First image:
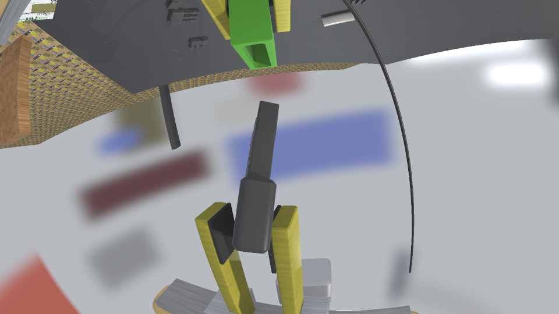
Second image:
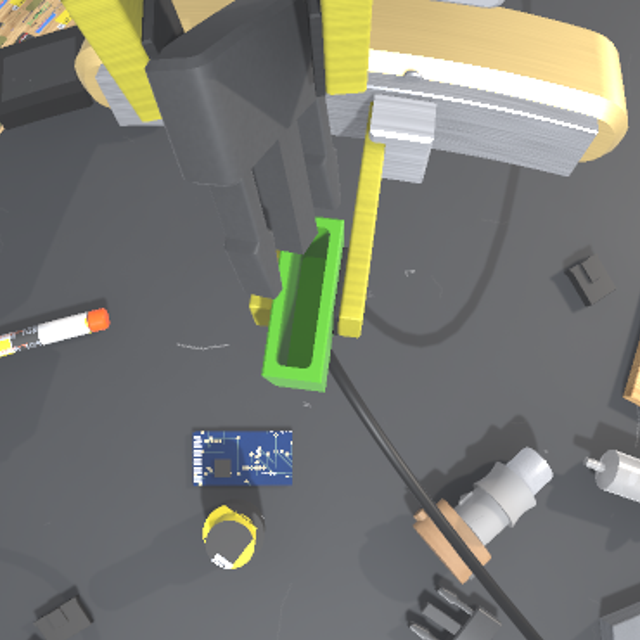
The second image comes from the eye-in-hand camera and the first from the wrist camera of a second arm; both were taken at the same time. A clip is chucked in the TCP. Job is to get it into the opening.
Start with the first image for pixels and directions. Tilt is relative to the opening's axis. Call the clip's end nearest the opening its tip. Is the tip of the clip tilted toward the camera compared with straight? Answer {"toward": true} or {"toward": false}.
{"toward": false}
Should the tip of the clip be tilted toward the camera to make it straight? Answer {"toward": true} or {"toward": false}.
{"toward": true}
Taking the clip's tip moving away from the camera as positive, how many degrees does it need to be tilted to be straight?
-29°
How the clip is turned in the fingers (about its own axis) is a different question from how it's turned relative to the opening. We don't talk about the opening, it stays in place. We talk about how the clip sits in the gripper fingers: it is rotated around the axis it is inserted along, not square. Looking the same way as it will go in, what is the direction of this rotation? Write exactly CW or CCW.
CW
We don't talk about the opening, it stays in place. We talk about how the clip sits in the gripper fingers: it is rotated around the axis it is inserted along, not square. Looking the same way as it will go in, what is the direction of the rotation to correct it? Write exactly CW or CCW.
CCW
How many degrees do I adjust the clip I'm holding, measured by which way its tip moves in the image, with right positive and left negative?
-13°
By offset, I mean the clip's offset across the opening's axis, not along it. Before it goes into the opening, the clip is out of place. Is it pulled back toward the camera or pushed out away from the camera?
Pulled back
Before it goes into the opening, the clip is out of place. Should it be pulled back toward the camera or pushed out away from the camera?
Pushed out
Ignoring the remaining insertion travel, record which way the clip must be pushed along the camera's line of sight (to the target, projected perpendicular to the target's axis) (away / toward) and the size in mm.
Away, 3 mm
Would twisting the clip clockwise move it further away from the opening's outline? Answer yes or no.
Yes
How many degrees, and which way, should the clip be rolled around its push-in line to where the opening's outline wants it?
14° counterclockwise.
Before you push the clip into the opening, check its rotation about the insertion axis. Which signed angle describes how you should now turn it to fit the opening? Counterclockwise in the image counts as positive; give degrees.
+14°
